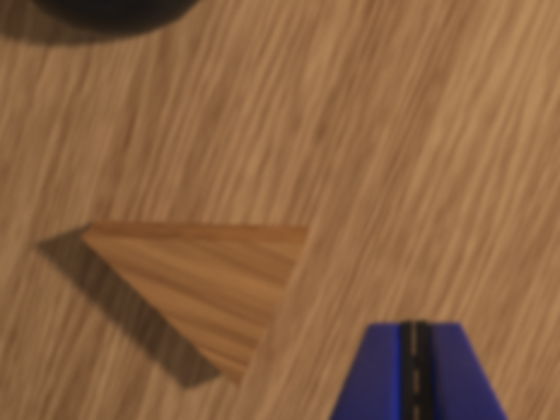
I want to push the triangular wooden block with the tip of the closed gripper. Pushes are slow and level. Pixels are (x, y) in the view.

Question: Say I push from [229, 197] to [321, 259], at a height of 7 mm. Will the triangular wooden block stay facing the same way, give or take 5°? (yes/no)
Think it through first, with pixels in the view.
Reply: In the view, it goes mostly right.
The center of mass is at [213, 281].
The push's line passes above the center of mass.
Pushing right, above the center of mass, turns it clockwise.
Answer: no
